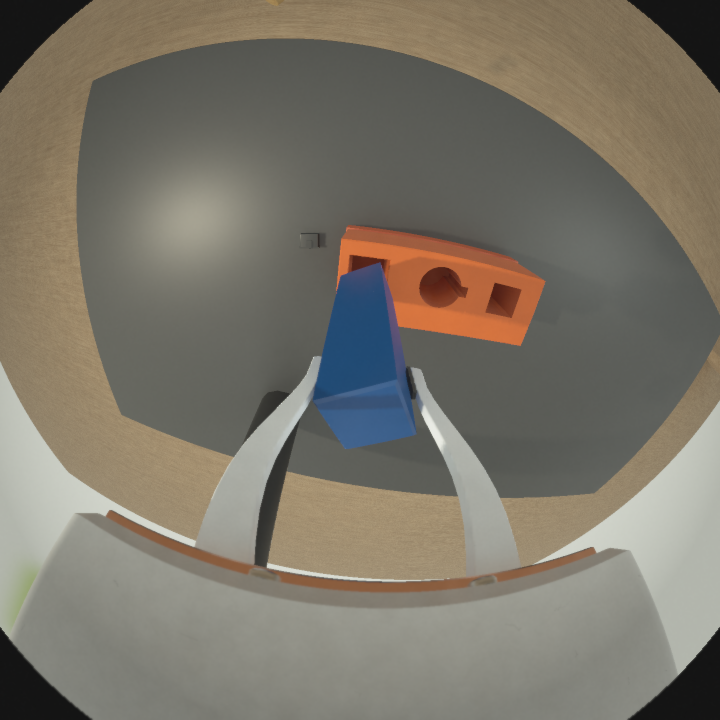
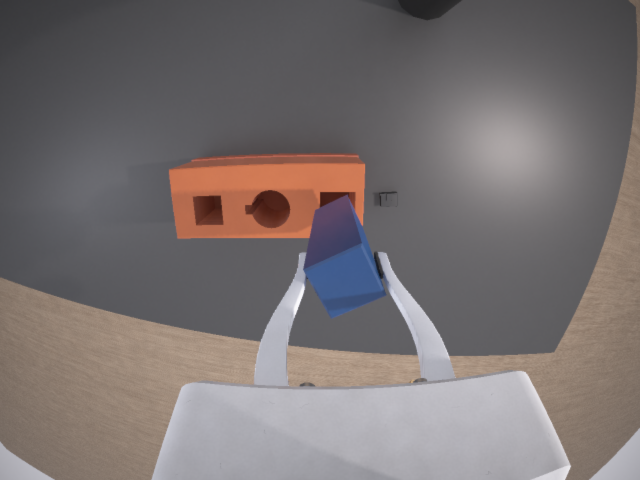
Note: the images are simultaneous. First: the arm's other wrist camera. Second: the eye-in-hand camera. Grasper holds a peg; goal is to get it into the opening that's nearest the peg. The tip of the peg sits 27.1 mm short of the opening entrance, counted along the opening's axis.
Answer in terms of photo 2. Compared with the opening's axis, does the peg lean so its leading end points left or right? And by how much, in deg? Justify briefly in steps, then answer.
Leading end at (338, 217)
50 mm back along its center line: (340, 234)
If it were straight, that would be at (342, 237)
The difference has a component of 1.2 px left
At about 1.38 px/mm, that's 1.2 / 1.38 = 0.9 mm
Its back end leans asin(0.9 / 50) = 1° that way, so its leading end points right
Answer: Right, 1°
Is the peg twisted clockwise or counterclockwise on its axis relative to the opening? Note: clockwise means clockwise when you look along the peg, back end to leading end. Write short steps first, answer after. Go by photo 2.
Across its leading end, its midline runs from (324, 224) to (353, 210)
Matched to the opening, that would run from (322, 217) to (355, 217)
So it's rolled about 27° counterclockwise
Answer: Counterclockwise
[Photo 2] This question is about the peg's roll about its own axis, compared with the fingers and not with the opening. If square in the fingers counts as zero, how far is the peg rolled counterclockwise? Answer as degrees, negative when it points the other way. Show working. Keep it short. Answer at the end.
Across its leading end, its midline runs from (324, 224) to (353, 210)
Square in the fingers, that would run from (322, 217) to (355, 217)
So it's rolled about 27° counterclockwise
Answer: 27
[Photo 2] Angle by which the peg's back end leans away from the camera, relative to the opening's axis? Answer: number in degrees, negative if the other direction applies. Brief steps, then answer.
Leading end at (338, 217)
50 mm back along its center line: (340, 234)
If it were straight, that would be at (342, 237)
The difference has a component of 3.3 px towards the camera
At about 1.3 px/mm, that's 3.3 / 1.3 = 2.5 mm
Its back end leans asin(2.5 / 50) = 3° that way, so its leading end points away from the camera
Answer: -3
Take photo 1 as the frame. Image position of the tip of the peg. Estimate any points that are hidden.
(367, 286)
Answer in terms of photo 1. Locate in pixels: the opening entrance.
(367, 276)
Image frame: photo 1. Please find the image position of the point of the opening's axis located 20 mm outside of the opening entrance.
(367, 283)
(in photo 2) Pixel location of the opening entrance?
(337, 209)
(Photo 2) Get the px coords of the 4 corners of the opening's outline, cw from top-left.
(319, 192), (355, 192), (354, 225), (319, 225)
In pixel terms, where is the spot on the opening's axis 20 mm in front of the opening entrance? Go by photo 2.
(338, 215)
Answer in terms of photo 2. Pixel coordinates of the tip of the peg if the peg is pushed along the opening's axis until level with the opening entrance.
(337, 209)
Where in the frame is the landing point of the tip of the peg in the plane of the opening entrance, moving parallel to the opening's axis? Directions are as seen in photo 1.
(367, 276)
